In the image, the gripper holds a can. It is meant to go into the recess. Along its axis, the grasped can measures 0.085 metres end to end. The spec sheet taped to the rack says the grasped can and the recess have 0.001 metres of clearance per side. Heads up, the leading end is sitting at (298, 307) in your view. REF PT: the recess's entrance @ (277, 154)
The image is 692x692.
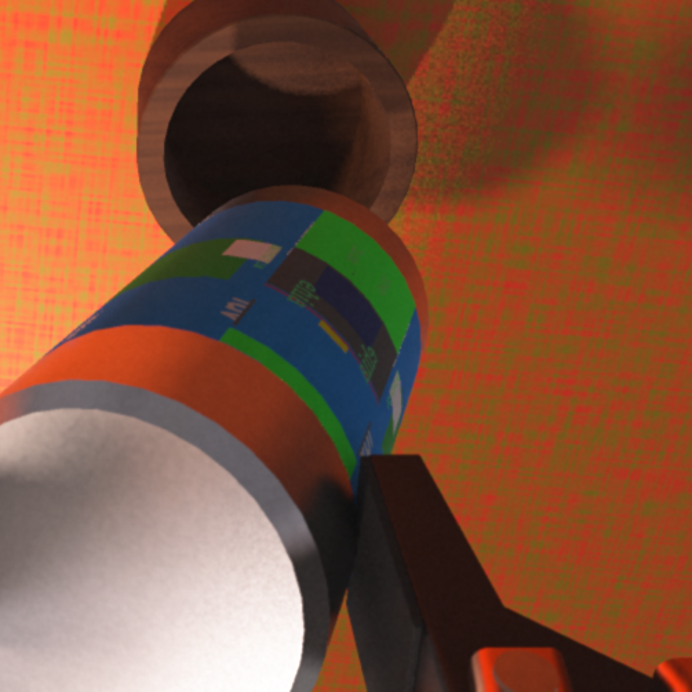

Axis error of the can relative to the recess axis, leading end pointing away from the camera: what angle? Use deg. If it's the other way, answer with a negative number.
+13

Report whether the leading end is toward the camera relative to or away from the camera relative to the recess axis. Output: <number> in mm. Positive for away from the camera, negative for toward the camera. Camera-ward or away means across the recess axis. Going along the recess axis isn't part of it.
+11.4

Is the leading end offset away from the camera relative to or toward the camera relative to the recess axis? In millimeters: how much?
Away, 11.4 mm

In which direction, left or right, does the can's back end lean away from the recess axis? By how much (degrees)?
Left, 17°

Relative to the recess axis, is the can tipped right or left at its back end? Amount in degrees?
Left, 17°
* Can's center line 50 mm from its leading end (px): (211, 436)
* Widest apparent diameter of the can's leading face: 234 px
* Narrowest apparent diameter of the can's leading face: 213 px
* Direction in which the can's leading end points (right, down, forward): [0.34, -0.29, 0.89]
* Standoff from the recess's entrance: 41.8 mm
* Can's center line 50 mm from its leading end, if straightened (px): (350, 489)
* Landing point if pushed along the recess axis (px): (271, 213)
